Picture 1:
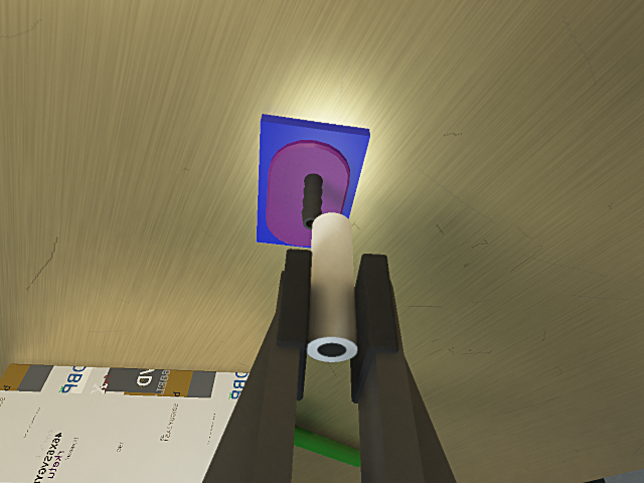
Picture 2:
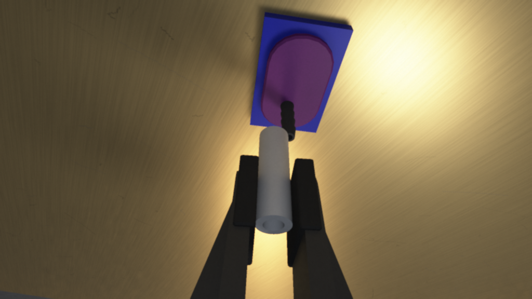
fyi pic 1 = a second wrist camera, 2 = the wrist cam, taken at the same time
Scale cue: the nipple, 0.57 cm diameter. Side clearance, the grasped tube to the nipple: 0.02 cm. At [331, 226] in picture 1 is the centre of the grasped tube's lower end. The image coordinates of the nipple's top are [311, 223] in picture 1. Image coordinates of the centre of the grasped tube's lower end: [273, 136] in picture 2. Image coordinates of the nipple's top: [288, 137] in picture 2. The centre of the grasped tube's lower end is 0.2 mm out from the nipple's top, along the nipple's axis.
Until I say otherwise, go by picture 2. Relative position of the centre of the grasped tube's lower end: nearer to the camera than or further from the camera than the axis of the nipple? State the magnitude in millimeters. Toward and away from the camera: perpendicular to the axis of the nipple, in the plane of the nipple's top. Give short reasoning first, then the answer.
Picture 2: leading end at [273, 136], nipple at [288, 137]
Picture 1: leading end at [331, 226], nipple at [311, 223]
Let g be the gap along the axis, d the offset away from picture 2's camera, and s the offset to the right in picture 2
s ≈ -5.5 mm
In picture 2 it looks -0.7 mm out along the axis: 0.69 g + 0.72 d + 0.03 s = -0.7
In picture 1 it looks 0.4 mm out along the axis: 0.69 g - 0.72 d + 0.08 s = 0.4
Solving: g = 0.2 mm, d = -1.0 mm
Answer: nearer, 1.0 mm
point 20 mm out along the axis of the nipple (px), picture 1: [307, 283]
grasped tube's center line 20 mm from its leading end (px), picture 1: [331, 286]
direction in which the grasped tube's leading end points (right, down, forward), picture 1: [0.02, -0.73, 0.69]
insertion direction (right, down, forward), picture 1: [0.02, -0.72, 0.69]
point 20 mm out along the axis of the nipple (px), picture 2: [291, 180]
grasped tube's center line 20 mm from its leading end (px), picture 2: [273, 179]
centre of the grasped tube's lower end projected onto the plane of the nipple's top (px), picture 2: [273, 135]
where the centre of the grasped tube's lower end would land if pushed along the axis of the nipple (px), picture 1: [331, 226]
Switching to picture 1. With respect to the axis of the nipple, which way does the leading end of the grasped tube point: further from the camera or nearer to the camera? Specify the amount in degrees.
nearer, 1°
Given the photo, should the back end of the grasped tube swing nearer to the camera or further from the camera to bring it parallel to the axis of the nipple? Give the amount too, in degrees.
nearer, 1°
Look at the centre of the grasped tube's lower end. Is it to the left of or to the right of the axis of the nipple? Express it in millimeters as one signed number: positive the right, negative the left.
5.5
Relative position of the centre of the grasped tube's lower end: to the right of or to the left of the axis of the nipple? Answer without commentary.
right
